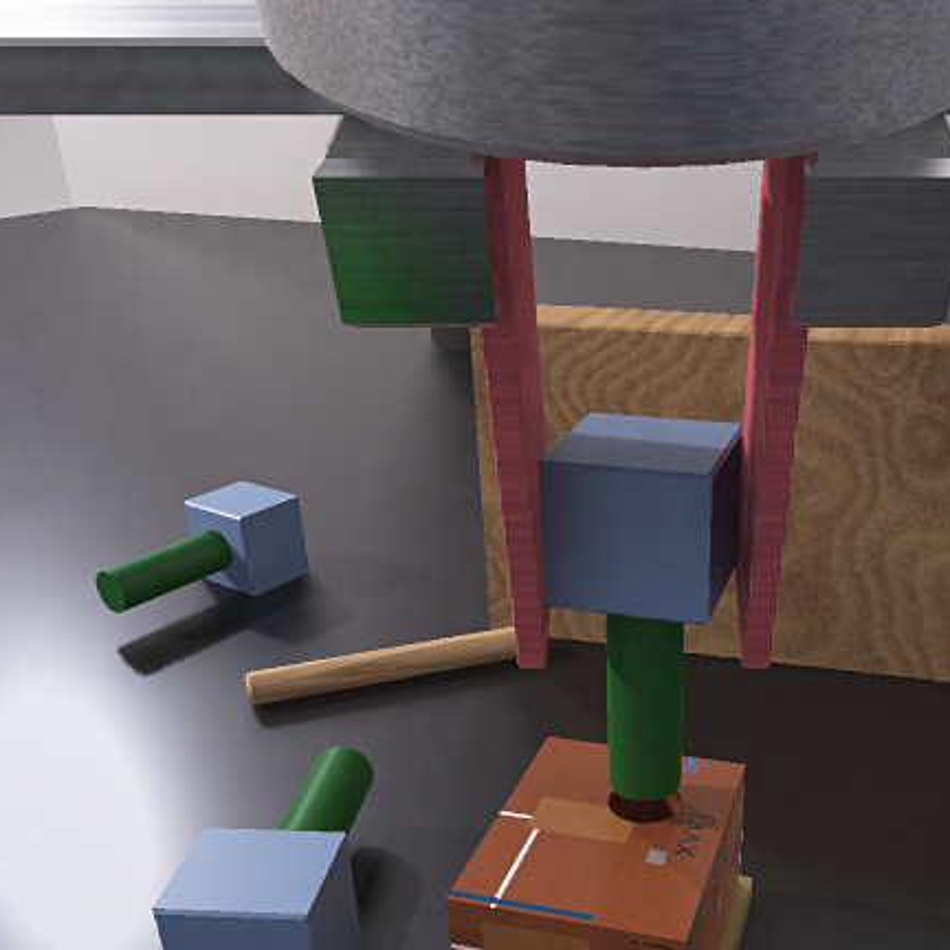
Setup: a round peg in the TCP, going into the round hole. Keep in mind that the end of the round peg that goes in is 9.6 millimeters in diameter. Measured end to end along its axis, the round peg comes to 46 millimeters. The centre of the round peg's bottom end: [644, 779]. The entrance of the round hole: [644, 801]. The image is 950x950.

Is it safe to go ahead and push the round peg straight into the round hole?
Yes. It's lined up and straight, so guide it straight in.
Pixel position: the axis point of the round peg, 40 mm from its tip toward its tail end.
[644, 494]
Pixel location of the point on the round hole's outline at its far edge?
[644, 780]
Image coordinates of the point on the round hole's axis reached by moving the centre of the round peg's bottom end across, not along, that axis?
[644, 780]
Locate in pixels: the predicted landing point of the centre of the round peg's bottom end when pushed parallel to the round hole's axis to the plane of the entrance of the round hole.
[644, 800]
